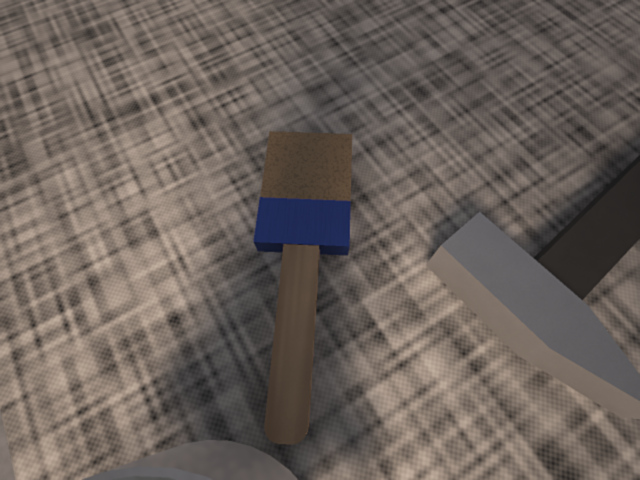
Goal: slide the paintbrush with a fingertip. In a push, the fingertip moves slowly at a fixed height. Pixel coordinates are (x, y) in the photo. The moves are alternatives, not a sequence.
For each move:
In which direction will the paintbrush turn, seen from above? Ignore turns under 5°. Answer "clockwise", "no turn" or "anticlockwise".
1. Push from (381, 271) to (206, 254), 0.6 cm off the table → clockwise
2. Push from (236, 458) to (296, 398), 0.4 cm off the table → anticlockwise
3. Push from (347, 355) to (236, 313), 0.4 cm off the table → clockwise
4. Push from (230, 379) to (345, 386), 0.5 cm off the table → anticlockwise
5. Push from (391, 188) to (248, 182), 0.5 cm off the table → anticlockwise
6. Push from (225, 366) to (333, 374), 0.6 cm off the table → anticlockwise
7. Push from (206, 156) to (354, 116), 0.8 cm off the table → clockwise
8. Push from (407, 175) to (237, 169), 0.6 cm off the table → anticlockwise
